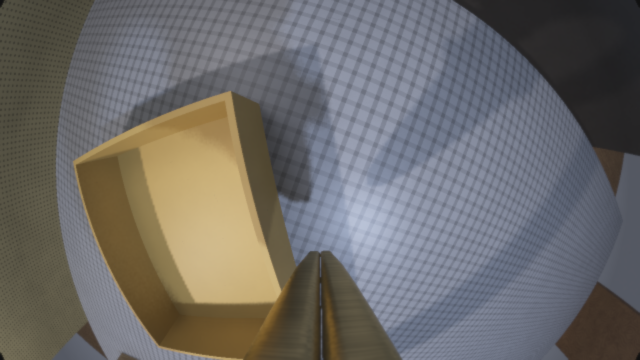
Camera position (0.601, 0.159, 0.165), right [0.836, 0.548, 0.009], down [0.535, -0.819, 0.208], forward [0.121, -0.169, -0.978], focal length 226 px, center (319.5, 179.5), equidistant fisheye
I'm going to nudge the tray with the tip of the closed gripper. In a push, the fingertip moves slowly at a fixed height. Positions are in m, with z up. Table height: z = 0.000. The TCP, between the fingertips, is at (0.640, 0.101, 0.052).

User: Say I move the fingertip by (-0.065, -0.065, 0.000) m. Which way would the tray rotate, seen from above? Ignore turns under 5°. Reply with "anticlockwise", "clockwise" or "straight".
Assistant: straight
